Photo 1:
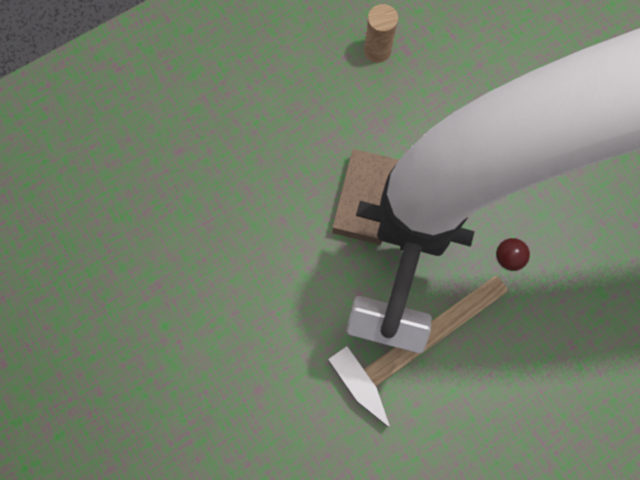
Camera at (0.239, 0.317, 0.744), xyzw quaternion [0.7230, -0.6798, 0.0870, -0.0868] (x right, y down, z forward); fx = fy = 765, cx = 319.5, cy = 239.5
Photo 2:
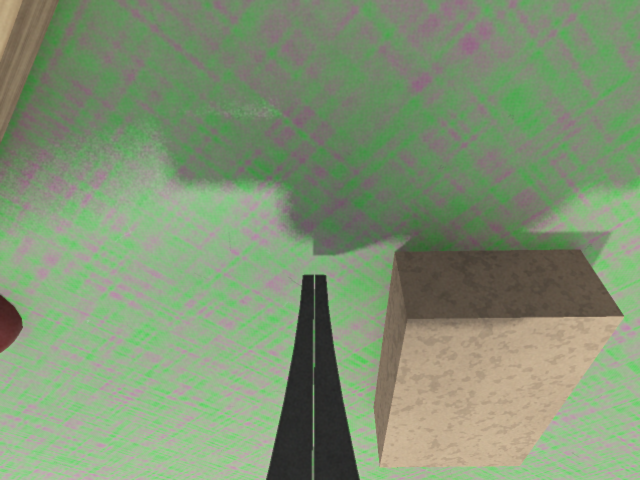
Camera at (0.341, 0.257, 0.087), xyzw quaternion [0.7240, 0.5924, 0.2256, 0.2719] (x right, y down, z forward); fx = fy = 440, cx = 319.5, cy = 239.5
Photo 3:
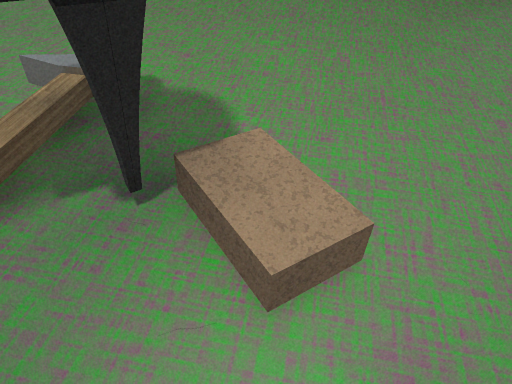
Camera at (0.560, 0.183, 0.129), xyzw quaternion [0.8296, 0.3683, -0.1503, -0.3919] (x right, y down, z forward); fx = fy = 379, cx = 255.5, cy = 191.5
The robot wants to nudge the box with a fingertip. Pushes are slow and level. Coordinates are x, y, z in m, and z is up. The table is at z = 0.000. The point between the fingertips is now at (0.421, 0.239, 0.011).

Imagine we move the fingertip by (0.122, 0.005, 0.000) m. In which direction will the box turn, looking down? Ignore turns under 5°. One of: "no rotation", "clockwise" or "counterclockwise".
no rotation

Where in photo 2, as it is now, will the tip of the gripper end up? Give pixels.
(382, 470)
